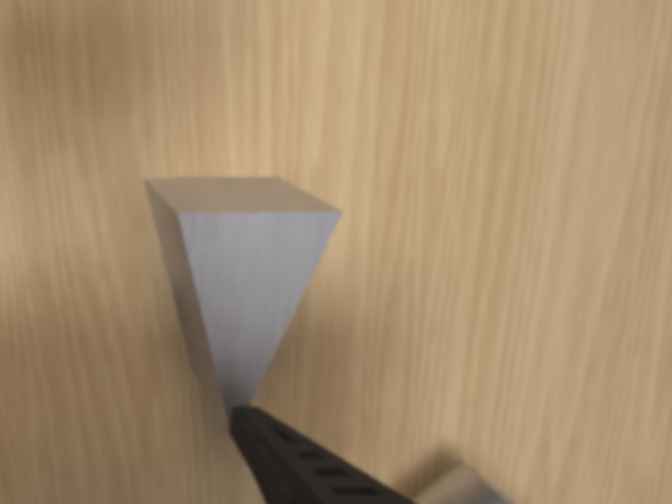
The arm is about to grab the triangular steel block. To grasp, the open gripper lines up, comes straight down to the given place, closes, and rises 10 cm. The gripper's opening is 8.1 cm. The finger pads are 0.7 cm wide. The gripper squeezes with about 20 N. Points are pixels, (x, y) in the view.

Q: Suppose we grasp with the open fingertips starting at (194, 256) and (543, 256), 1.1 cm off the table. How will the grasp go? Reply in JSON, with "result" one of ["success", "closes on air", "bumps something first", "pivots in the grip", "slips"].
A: {"result": "bumps something first"}
